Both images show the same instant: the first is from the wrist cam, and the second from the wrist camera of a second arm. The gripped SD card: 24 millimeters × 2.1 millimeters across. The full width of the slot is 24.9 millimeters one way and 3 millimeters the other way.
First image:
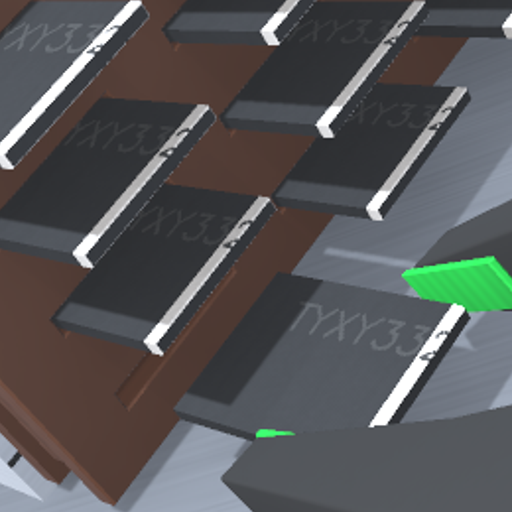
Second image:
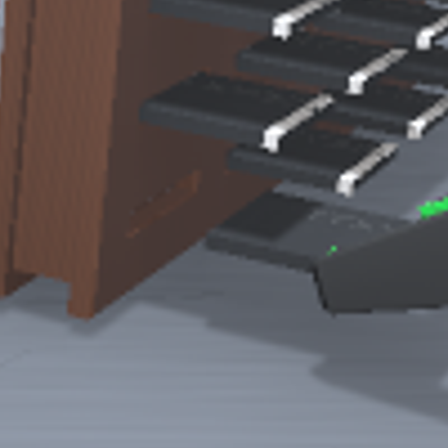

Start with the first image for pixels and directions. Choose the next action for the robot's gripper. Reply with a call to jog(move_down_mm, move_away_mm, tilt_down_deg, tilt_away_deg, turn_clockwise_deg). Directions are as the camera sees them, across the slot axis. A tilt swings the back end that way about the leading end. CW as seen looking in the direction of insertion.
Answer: jog(0.0, -0.1, 0, 0, 0)
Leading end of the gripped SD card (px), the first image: [229, 343]
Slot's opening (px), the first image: [177, 331]
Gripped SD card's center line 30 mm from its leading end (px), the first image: [403, 386]
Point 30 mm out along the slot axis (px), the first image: [337, 370]
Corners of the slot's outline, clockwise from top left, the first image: [224, 257], [234, 271], [128, 407], [116, 393]
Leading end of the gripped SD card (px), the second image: [235, 218]
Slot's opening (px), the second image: [165, 202]
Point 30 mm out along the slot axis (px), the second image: [372, 248]
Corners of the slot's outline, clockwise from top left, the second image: [131, 213], [198, 171], [196, 191], [129, 235]
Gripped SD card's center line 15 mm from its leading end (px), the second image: [340, 241]
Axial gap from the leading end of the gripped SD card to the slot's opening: 10.5 mm
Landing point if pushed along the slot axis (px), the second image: [165, 202]
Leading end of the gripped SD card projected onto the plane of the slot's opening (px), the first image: [177, 331]
